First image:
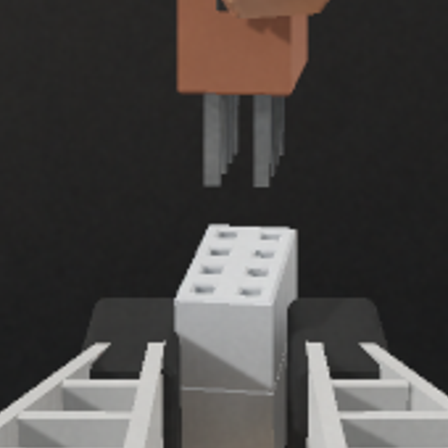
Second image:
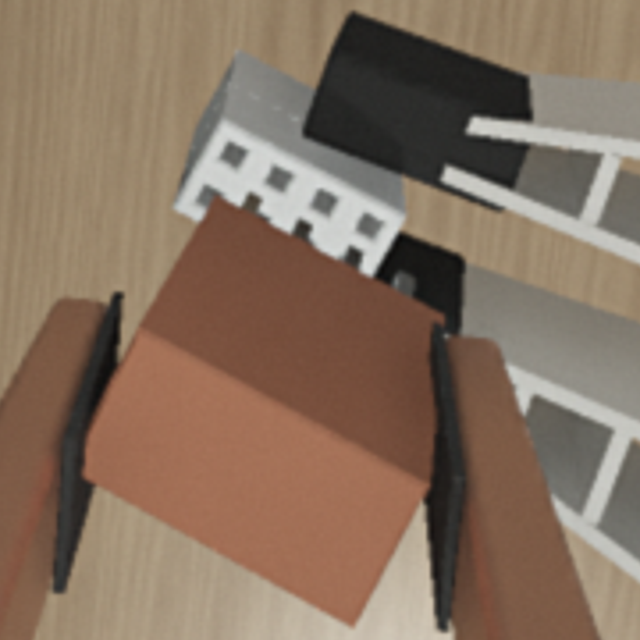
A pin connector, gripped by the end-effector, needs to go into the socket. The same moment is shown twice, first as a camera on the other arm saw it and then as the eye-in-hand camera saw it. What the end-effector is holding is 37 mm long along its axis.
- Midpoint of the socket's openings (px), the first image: (238, 260)
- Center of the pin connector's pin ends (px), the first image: (246, 168)
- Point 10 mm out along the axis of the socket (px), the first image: (236, 177)
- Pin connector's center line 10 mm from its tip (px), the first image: (246, 76)
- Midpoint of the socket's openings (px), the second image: (289, 213)
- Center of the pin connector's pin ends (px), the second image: (315, 265)
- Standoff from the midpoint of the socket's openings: 12.0 mm
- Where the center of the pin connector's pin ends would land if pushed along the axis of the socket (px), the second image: (317, 212)
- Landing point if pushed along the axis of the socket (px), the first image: (248, 270)
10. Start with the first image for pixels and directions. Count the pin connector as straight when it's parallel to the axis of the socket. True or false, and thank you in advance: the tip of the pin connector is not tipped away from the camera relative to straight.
True
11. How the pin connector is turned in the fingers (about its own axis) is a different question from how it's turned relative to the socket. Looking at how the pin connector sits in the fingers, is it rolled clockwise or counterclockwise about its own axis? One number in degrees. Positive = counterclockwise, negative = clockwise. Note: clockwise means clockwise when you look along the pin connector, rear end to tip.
-21
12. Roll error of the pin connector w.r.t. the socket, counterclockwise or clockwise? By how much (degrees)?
2 deg counterclockwise
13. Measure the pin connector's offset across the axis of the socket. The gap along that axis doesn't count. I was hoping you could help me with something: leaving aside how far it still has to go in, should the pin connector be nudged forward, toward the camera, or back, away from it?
back
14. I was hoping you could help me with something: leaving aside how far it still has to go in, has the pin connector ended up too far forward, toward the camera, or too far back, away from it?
forward
